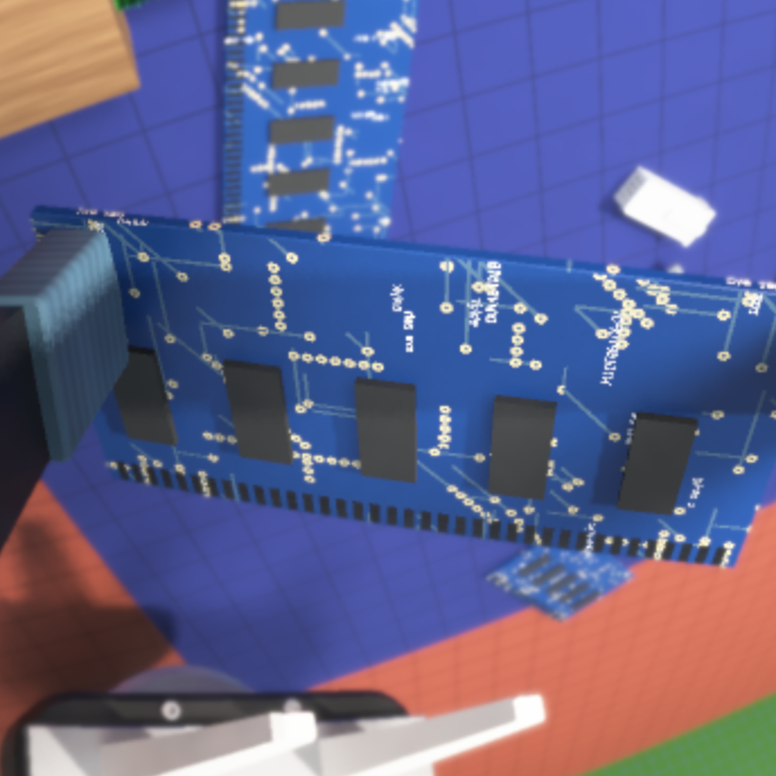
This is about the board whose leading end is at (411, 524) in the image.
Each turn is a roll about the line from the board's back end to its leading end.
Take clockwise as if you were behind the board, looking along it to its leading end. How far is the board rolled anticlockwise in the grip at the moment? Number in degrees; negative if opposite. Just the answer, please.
-10
